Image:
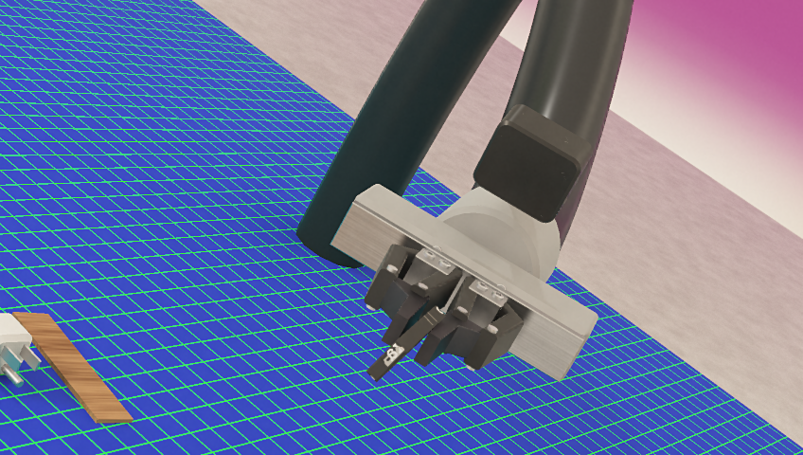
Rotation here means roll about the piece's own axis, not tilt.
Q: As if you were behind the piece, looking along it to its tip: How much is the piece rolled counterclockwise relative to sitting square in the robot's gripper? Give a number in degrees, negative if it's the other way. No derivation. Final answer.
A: 15
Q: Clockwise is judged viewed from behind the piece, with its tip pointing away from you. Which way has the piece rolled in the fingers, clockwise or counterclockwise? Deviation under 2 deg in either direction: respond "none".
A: counterclockwise
